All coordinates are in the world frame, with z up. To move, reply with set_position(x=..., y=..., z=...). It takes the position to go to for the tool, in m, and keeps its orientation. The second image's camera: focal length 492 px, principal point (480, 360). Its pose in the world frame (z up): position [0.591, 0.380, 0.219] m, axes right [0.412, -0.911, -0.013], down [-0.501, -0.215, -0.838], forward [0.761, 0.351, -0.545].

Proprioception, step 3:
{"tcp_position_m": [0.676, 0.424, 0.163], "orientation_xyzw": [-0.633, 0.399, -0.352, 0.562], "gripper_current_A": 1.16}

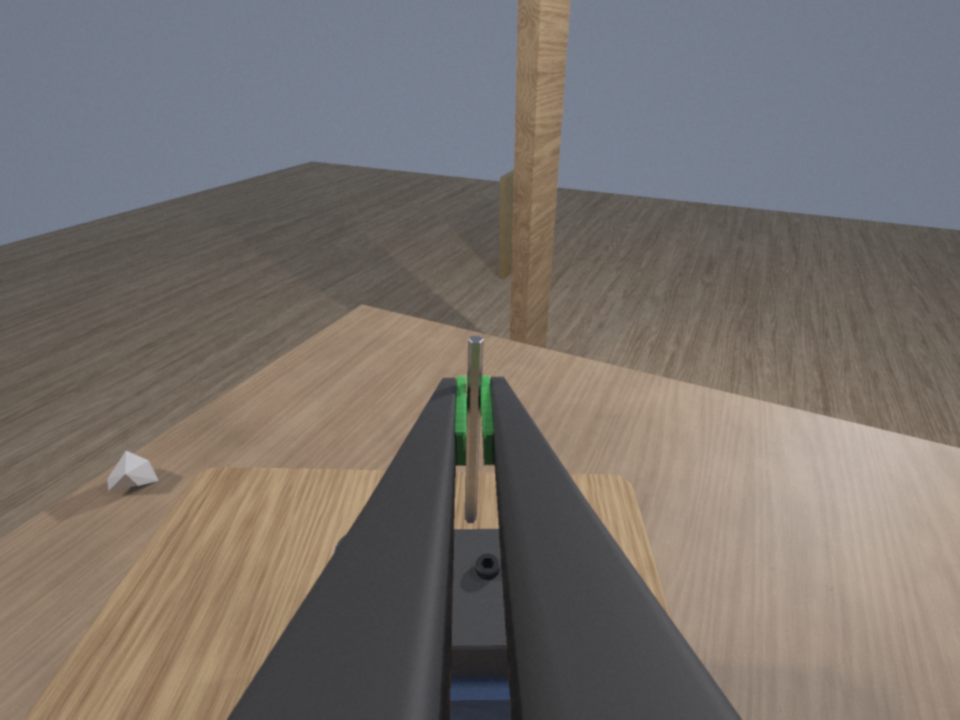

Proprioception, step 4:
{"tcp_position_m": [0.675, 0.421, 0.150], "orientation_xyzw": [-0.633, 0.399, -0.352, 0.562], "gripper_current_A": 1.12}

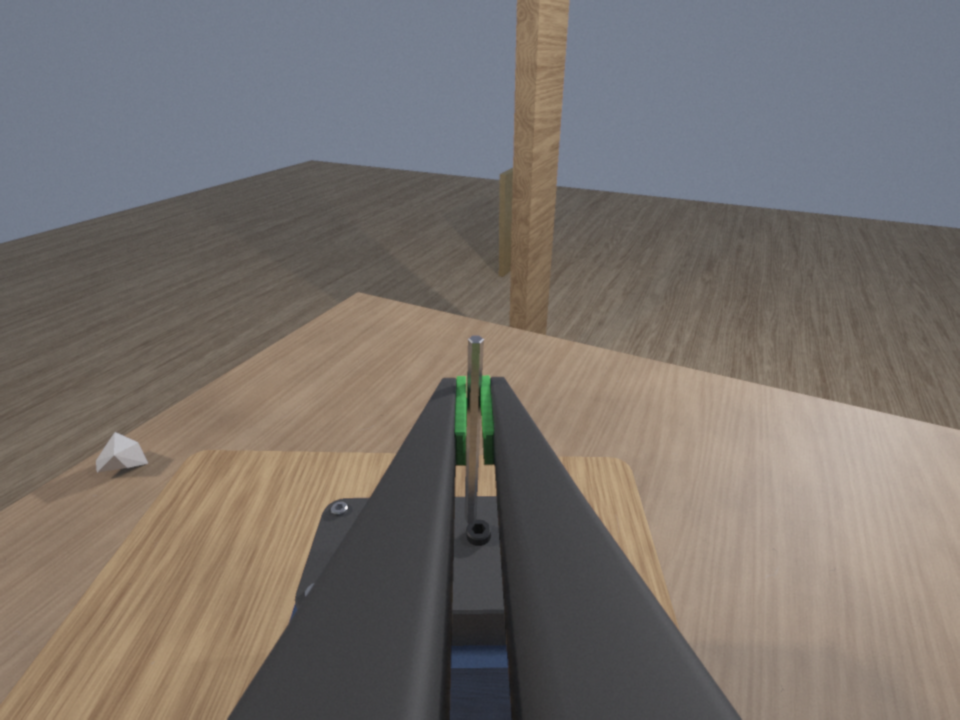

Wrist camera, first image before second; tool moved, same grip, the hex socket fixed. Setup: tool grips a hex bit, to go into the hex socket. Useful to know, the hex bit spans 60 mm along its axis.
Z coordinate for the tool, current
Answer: 0.150 m

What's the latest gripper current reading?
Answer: 1.12 A

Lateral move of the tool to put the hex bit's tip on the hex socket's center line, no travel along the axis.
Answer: set_position(x=0.676, y=0.419, z=0.150)

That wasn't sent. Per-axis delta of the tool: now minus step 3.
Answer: [-0.001, -0.003, -0.013]
